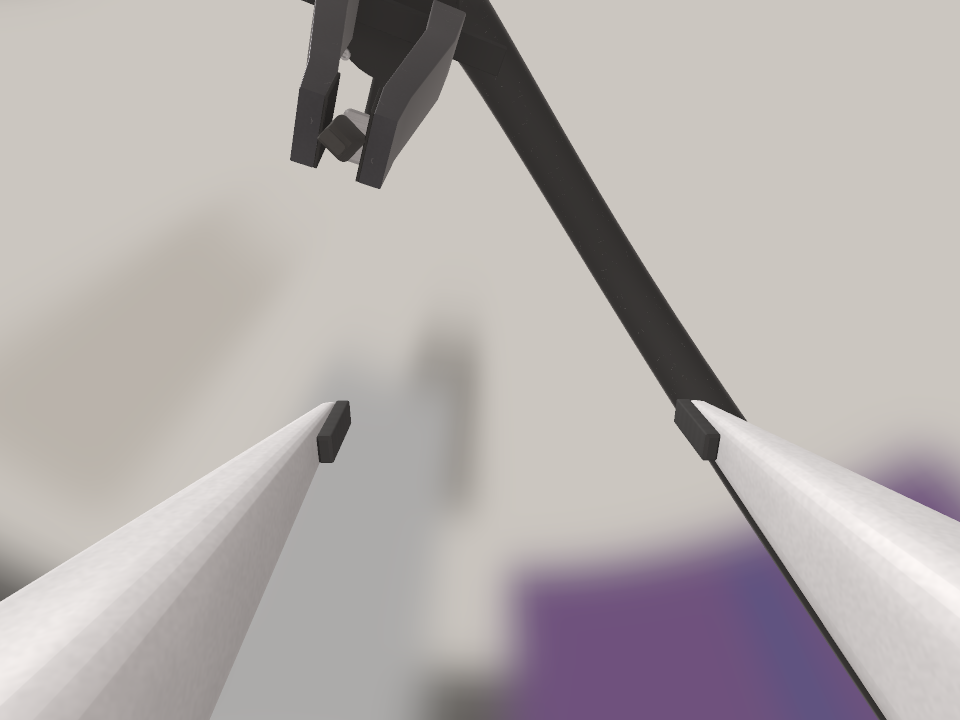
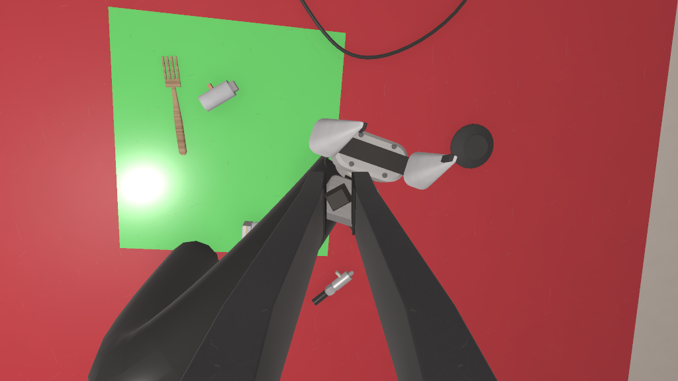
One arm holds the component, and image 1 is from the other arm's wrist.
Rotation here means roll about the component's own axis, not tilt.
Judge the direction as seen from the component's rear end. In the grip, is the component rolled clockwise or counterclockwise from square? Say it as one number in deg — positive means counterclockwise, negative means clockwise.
+29
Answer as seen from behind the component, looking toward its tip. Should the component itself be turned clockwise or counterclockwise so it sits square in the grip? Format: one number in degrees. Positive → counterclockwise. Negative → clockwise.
-29
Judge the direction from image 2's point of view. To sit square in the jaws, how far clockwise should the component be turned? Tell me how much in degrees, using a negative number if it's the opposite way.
+29
